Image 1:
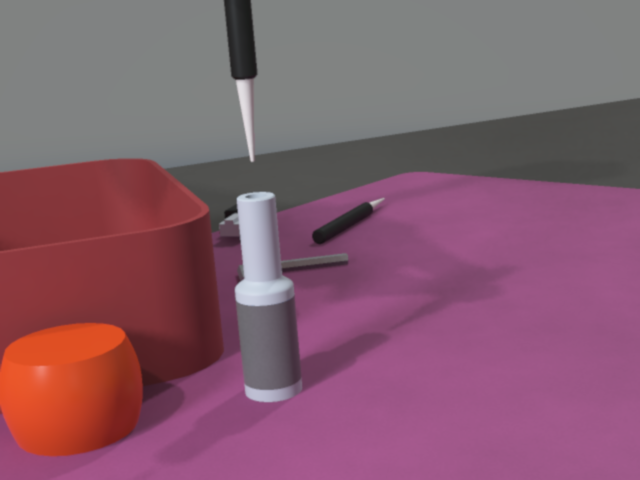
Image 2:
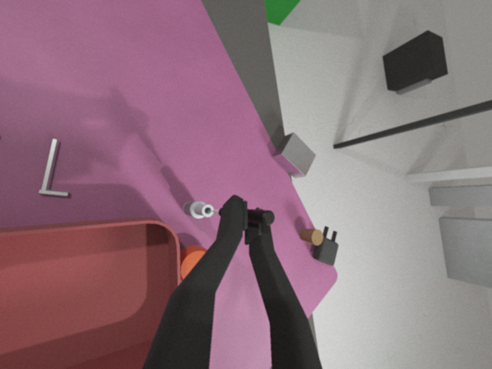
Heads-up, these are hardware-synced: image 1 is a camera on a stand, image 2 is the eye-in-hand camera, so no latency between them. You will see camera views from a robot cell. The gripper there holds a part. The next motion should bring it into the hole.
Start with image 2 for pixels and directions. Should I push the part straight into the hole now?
Yes. It's lined up and straight, so push it straight in.
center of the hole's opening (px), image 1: (255, 196)
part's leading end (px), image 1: (252, 161)
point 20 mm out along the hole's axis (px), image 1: (249, 130)
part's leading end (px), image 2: (211, 211)
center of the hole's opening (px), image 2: (207, 210)
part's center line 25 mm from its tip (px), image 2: (222, 212)
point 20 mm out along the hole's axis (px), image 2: (215, 211)
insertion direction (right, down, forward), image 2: [-0.48, 0.07, 0.87]
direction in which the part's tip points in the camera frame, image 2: [-0.48, 0.07, 0.87]
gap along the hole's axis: 10.8 mm
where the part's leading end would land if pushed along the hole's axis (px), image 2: (207, 210)
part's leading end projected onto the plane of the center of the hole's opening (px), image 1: (255, 196)
